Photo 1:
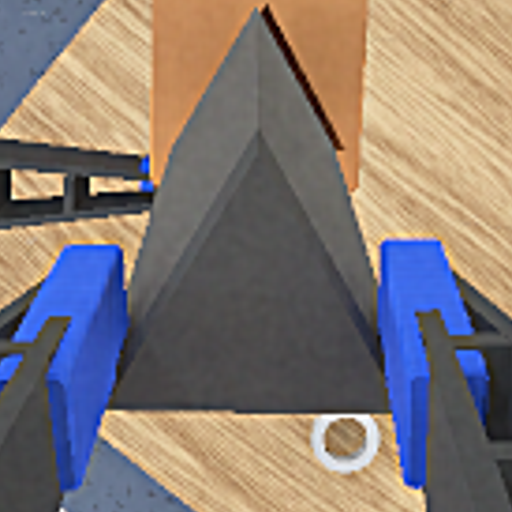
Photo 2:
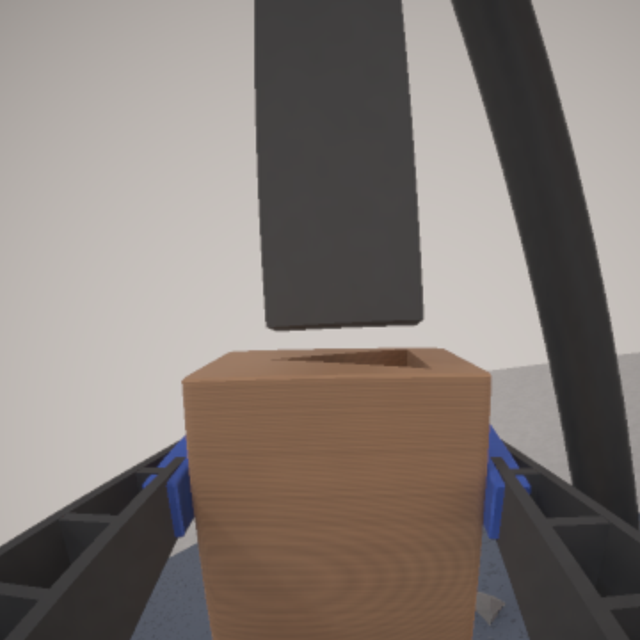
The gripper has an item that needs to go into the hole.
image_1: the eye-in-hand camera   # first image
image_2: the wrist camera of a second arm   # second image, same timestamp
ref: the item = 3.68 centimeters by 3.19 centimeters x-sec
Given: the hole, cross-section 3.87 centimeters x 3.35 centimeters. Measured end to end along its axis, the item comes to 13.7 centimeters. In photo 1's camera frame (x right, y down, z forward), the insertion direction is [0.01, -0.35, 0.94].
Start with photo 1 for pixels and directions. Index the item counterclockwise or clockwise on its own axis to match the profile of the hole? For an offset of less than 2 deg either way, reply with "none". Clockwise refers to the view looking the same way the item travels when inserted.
none
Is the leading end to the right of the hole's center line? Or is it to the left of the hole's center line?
left
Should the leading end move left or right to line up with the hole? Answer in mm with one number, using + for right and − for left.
1.9
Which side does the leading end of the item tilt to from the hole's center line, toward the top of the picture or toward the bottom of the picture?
down
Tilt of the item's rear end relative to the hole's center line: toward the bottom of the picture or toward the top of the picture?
up
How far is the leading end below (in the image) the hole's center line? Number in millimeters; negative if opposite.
-1.6
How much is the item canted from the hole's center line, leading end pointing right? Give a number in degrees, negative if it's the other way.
-2
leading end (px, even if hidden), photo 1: [254, 101]
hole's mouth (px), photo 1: [263, 100]
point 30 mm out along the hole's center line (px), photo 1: [259, 133]
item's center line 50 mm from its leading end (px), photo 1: [254, 149]
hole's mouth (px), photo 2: [368, 357]
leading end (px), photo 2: [362, 326]
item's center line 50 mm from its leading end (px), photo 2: [350, 110]
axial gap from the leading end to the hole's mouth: 7.3 mm
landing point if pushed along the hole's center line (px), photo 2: [362, 358]
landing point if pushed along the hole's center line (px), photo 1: [255, 94]
